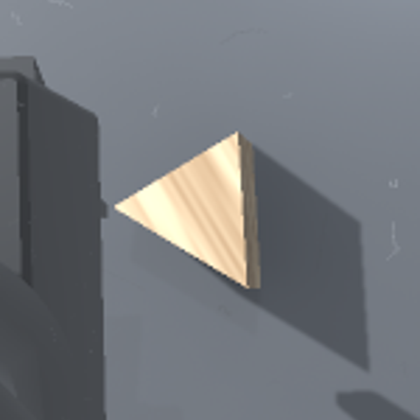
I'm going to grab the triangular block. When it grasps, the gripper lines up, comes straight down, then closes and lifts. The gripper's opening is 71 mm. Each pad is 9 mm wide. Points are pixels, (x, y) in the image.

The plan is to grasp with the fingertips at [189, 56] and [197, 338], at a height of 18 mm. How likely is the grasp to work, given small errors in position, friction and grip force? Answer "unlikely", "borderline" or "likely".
borderline
